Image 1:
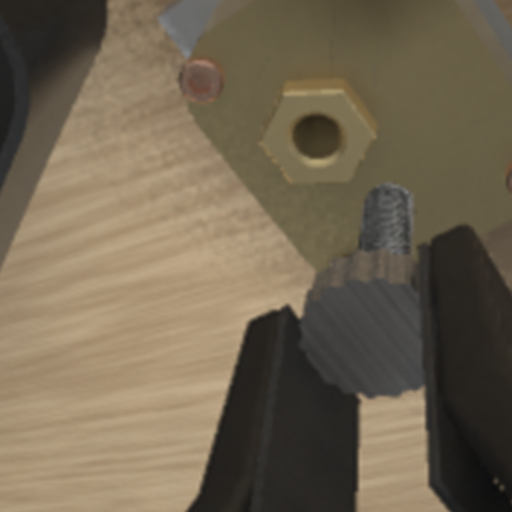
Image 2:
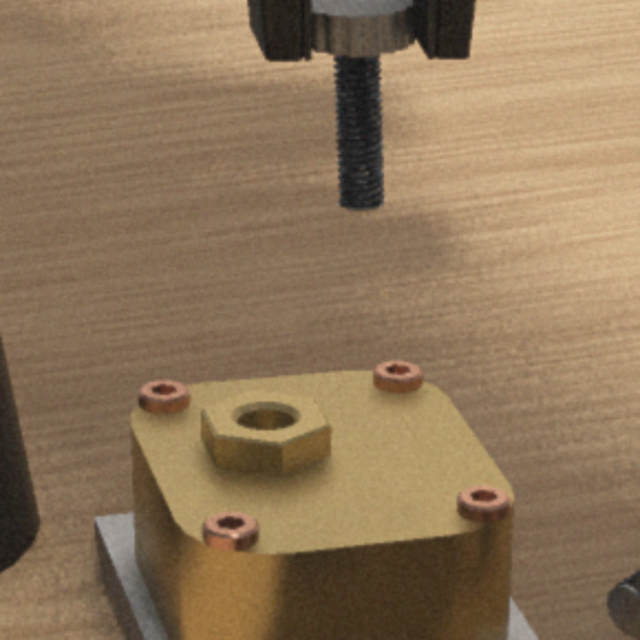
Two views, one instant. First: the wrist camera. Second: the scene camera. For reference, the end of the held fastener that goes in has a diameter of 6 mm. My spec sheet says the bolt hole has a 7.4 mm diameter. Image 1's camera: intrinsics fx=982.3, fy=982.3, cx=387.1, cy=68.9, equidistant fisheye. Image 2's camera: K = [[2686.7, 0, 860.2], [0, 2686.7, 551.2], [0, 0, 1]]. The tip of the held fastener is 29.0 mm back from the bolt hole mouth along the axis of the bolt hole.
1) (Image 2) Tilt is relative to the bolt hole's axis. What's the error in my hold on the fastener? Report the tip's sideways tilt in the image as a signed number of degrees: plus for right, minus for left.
2°
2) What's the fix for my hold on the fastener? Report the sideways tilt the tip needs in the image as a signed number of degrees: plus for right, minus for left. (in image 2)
-2°
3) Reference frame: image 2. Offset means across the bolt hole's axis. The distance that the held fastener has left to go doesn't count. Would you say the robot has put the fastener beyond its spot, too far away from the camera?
Yes
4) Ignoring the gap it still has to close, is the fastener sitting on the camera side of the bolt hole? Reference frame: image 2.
No
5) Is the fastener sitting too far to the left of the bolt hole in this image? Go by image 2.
No
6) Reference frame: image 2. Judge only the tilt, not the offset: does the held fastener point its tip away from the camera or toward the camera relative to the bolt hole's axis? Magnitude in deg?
1° toward
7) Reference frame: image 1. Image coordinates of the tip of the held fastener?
[389, 204]
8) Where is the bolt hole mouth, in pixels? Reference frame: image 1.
[316, 139]
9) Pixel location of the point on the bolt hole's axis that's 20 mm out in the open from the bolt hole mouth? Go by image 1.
[305, 207]
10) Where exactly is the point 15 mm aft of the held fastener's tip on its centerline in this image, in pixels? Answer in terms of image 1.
[382, 275]
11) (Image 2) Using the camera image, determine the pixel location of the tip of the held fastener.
[361, 204]
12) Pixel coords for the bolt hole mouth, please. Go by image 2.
[266, 415]
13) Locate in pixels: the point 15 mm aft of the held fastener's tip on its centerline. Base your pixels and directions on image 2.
[358, 90]
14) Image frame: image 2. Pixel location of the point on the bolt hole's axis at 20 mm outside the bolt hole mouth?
[265, 273]
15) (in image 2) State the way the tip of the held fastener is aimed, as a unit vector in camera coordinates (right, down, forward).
[-0.05, 0.89, 0.45]
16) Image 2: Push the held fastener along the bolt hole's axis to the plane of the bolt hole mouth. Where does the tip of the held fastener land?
[359, 411]
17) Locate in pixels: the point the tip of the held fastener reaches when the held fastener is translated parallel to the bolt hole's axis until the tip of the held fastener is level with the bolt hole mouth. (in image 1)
[390, 104]
